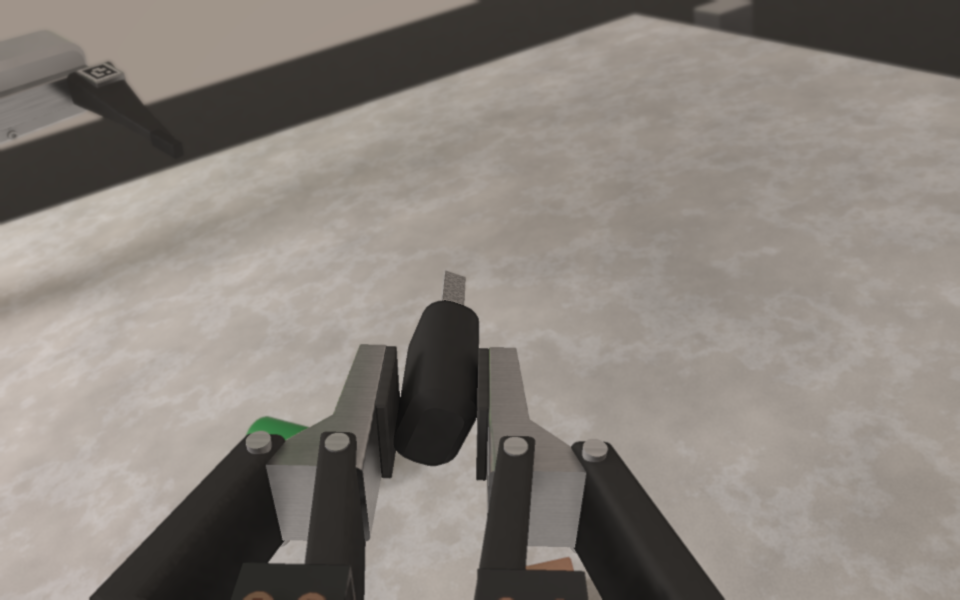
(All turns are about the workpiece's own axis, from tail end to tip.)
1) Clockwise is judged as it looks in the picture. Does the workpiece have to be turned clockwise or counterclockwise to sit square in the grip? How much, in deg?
counterclockwise, 20°
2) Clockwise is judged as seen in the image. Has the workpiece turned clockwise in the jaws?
yes
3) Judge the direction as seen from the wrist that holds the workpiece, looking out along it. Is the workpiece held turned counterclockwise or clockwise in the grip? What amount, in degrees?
clockwise, 20°
